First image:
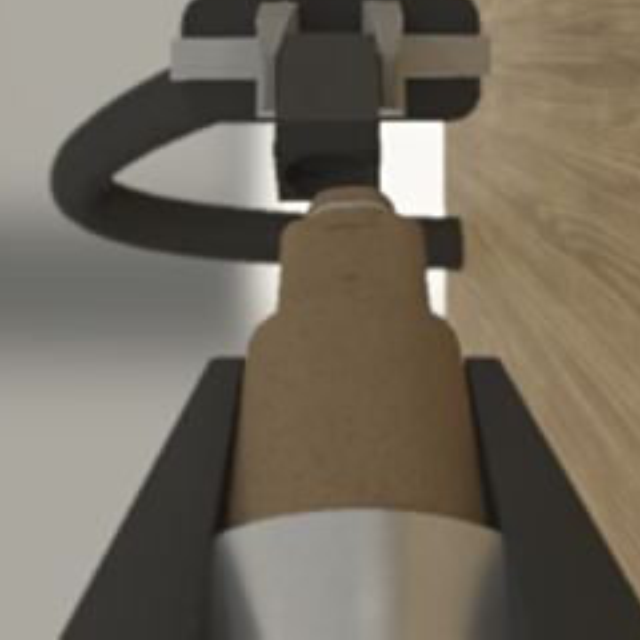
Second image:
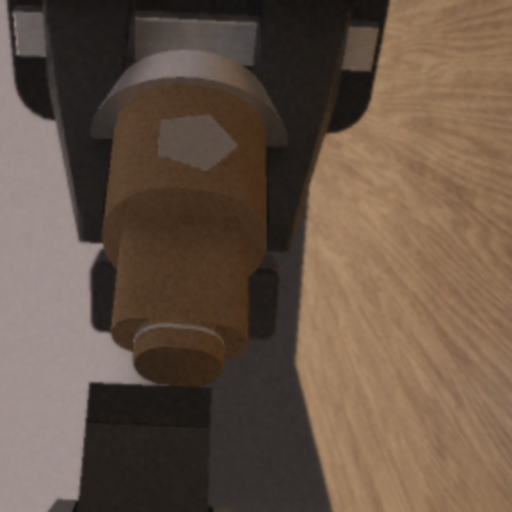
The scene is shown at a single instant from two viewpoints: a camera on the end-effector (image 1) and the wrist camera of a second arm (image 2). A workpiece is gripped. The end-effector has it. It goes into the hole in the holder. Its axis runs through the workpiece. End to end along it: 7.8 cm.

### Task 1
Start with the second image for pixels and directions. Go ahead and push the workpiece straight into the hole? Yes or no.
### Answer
No. Swing the workpiece's rear end 9° towards the camera, pivoting on its leading end. Turn it 5° clockwise, as seen from its rear end. Move the workpiece 0.0047 m left. Then guide it straight in.
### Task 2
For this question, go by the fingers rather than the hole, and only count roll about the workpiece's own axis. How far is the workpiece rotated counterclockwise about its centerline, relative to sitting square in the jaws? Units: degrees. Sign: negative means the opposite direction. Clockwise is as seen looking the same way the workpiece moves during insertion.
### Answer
4
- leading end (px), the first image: (351, 210)
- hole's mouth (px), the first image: (328, 177)
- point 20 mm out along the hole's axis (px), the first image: (327, 264)
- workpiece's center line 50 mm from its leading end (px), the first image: (355, 469)
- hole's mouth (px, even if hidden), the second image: (151, 404)
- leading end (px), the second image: (178, 367)
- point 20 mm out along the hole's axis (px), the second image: (156, 312)
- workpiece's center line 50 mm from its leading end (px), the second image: (187, 184)
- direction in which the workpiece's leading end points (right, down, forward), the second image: [-0.04, 0.85, -0.53]
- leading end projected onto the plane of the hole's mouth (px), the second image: (176, 406)
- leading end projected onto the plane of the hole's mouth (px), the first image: (351, 176)
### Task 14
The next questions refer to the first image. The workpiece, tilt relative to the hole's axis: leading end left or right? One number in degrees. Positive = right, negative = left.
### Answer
0
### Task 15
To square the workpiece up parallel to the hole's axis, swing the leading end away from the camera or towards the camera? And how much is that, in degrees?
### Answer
towards, 9°
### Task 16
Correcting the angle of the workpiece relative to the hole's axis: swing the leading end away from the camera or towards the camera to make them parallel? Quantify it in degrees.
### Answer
towards, 9°
